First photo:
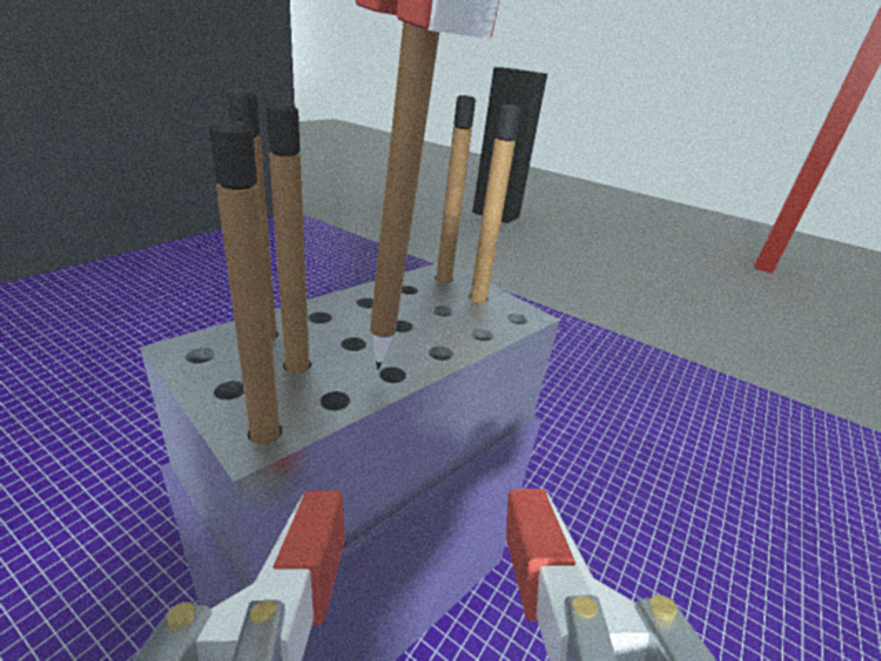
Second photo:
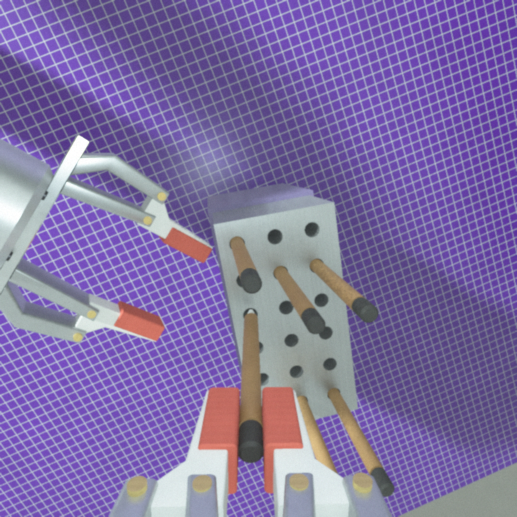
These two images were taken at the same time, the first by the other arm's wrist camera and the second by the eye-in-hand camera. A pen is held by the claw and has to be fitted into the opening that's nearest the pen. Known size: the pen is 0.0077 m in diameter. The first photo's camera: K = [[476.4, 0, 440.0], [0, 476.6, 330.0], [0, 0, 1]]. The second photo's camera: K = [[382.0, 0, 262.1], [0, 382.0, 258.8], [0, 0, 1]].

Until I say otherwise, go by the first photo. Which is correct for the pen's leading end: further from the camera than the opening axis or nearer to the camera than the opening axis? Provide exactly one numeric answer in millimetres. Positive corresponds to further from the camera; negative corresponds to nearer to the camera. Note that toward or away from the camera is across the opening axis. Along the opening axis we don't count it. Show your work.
The first photo: leading end at (377, 369), opening at (392, 374)
The second photo: leading end at (251, 308), opening at (250, 315)
Let g be the gap along the axis, d the offset away from the first photo's camera, and s the offset to the right in the first photo
s ≈ -4.9 mm
In the first photo it looks 1.5 mm out along the axis: 0.8 g + 0.6 d + 0.01 s = 1.5
In the second photo it looks 1.4 mm across the axis (right is positive): 0.71 d - 0.71 s = 1.4
Solving: g = 4.1 mm, d = -2.9 mm
Answer: -2.9

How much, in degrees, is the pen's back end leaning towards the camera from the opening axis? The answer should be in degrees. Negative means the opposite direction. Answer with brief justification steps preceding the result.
Leading end at (377, 369)
50 mm back along its center line: (396, 225)
If it were straight, that would be at (385, 217)
The difference has a component of 5.8 px nearer to the camera
At about 1.27 px/mm, that's 5.8 / 1.27 = 4.6 mm
Its back end leans asin(4.6 / 50) = 5° that way, so its leading end points further from the camera
Answer: 5

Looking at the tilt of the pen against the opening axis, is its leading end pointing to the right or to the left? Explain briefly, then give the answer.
Leading end at (377, 369)
50 mm back along its center line: (396, 225)
If it were straight, that would be at (385, 217)
The difference has a component of 11.4 px to the right
At about 3.83 px/mm, that's 11.4 / 3.83 = 3.0 mm
Its back end leans asin(3.0 / 50) = 3° that way, so its leading end points to the left
Answer: Left
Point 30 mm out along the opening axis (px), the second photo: (256, 336)
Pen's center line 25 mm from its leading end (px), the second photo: (251, 326)
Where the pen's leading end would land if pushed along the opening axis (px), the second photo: (250, 306)
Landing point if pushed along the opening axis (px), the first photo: (377, 379)
